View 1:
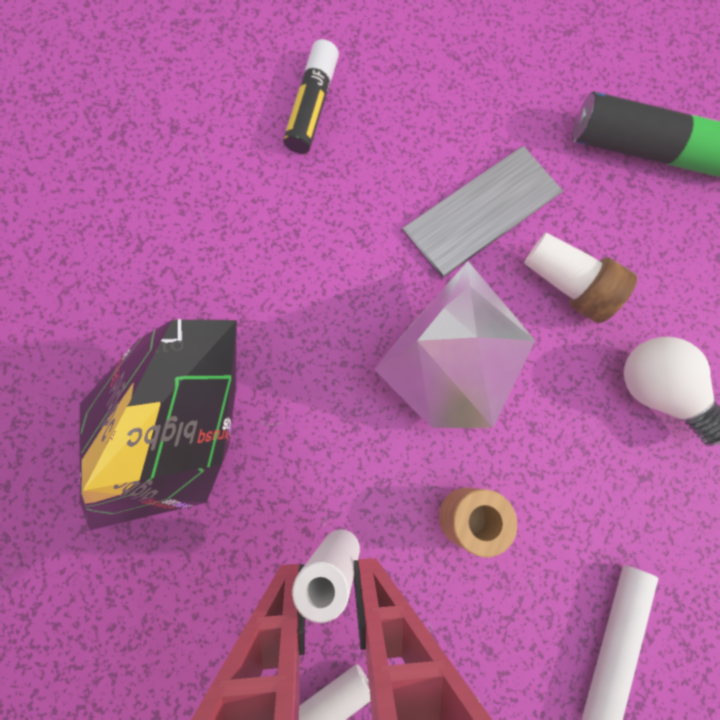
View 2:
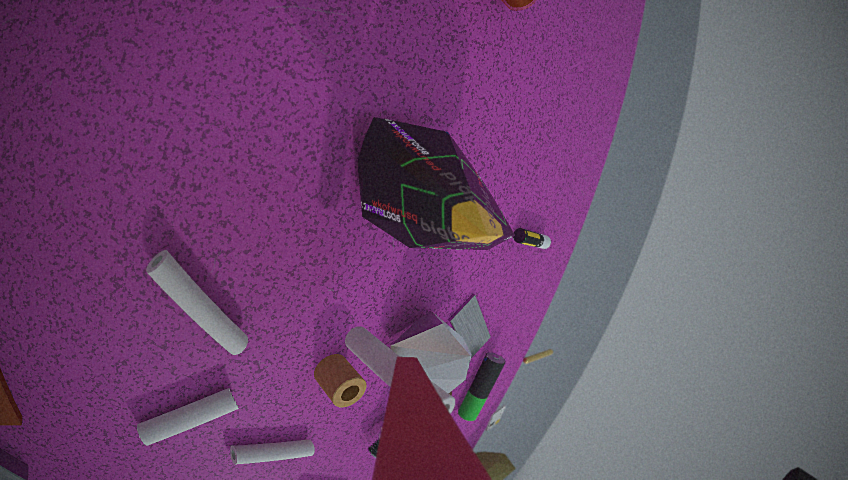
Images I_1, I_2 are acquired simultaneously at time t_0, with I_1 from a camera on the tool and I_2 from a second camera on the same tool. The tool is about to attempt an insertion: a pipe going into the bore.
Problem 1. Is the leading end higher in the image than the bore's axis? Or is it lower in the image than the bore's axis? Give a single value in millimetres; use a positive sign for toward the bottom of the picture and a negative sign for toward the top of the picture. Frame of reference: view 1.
5.6
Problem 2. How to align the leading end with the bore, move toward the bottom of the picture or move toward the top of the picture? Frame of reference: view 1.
Up
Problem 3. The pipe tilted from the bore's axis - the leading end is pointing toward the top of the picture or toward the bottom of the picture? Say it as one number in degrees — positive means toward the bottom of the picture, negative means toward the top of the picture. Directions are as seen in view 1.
-1
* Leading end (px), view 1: [340, 549]
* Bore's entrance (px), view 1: [485, 523]
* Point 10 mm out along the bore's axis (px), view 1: [496, 526]
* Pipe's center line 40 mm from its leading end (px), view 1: [325, 581]
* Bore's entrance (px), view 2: [350, 393]
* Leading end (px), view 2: [356, 337]
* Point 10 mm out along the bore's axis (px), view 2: [361, 406]
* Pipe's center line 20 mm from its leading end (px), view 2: [386, 364]
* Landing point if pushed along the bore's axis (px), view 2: [344, 324]
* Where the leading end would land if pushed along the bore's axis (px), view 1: [339, 544]
